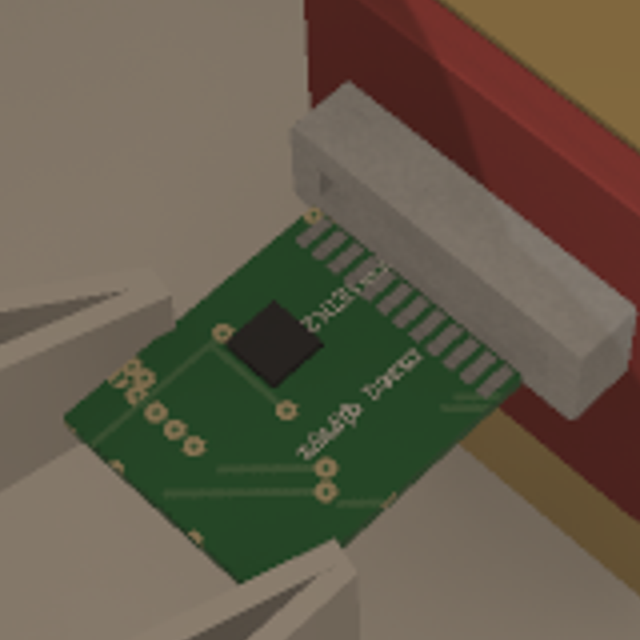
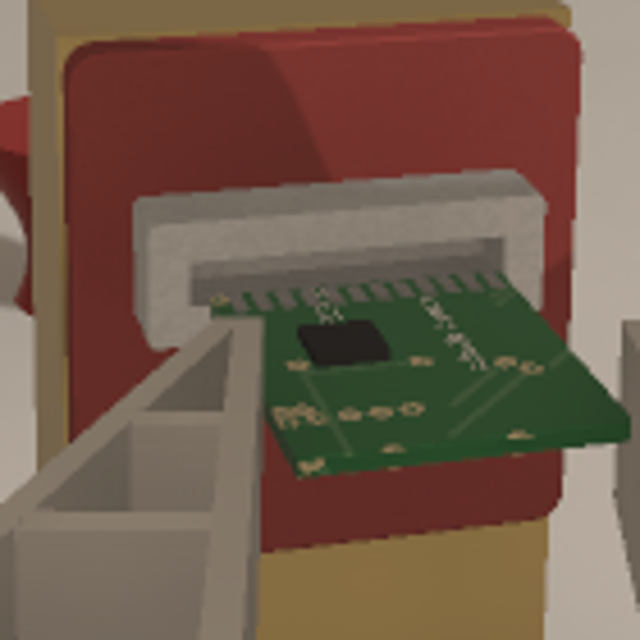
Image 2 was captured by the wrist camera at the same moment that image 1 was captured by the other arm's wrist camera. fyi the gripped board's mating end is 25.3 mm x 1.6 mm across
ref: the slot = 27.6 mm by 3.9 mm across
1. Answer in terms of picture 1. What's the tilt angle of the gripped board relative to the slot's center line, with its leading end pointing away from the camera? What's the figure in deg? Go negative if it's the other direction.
0
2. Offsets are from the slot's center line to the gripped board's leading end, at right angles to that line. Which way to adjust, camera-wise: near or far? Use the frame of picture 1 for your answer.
Near.
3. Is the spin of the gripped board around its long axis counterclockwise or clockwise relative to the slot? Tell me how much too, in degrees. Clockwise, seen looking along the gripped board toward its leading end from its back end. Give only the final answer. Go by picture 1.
0°
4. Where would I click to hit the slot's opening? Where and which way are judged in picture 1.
(430, 272)
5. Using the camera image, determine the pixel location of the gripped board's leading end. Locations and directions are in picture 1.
(417, 292)
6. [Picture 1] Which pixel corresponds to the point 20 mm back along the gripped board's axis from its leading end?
(253, 436)
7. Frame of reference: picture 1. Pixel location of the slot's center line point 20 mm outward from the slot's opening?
(267, 416)
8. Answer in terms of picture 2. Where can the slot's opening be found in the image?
(350, 271)
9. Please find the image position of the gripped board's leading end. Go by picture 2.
(356, 291)
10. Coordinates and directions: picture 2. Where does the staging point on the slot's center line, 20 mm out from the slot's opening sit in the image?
(419, 367)
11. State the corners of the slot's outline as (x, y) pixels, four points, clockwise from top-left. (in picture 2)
(190, 262), (505, 236), (504, 278), (190, 307)
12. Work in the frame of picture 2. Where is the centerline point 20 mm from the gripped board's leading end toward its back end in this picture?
(427, 390)
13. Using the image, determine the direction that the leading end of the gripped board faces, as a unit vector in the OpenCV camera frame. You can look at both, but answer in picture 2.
[-0.26, -0.24, 0.93]
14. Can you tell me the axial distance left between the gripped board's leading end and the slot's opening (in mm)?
1.8 mm
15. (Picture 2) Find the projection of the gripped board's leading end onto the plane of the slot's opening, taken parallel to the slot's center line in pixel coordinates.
(351, 283)
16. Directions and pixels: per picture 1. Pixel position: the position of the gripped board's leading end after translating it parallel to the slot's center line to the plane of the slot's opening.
(431, 280)
